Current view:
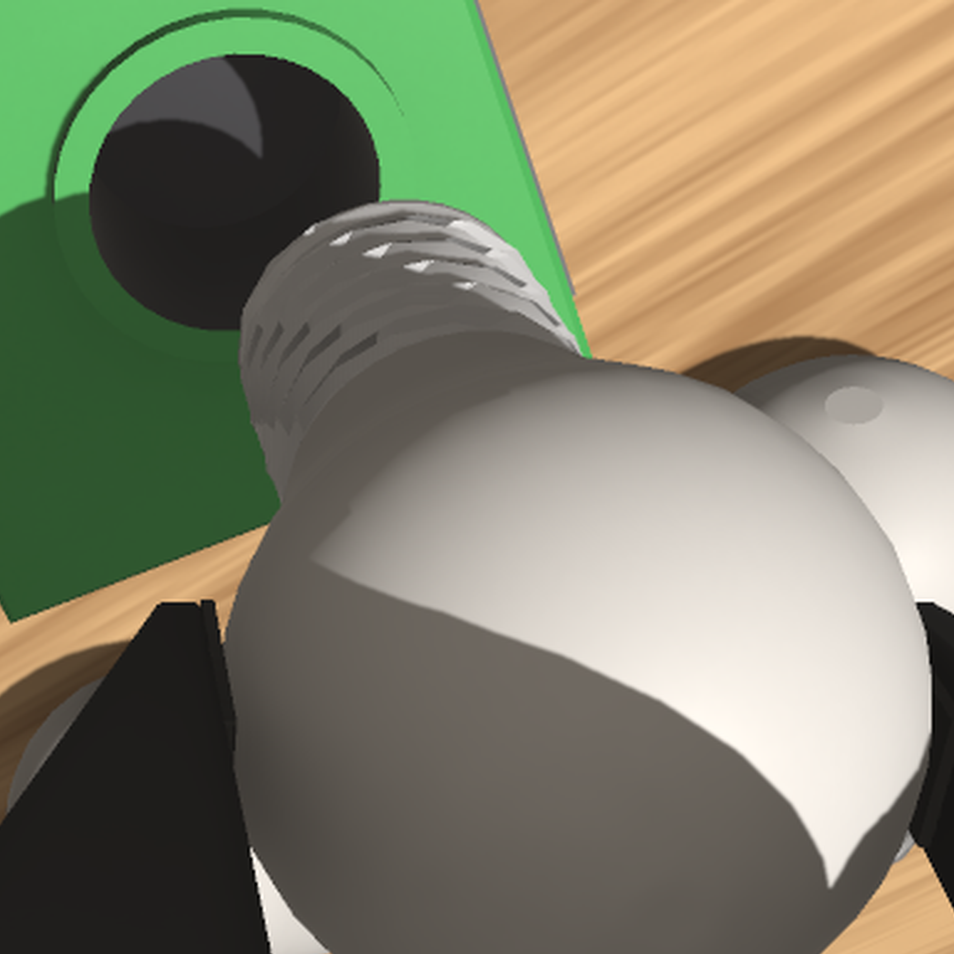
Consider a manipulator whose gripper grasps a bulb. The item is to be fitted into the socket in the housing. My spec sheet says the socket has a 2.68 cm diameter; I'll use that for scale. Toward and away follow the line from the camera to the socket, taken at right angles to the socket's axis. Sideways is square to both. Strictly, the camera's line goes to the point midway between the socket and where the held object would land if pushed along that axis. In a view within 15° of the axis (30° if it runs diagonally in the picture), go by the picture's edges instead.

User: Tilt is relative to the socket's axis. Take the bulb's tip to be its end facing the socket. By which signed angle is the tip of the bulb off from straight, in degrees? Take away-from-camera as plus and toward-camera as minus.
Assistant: -3°

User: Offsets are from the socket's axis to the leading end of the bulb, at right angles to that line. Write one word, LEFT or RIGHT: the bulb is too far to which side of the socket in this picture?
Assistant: RIGHT

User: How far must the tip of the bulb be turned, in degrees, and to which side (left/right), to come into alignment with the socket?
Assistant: 3 degrees, right

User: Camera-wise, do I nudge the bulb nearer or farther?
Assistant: nearer

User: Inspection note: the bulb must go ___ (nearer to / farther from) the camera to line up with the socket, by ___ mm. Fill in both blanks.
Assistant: Nearer to, 7.3 mm
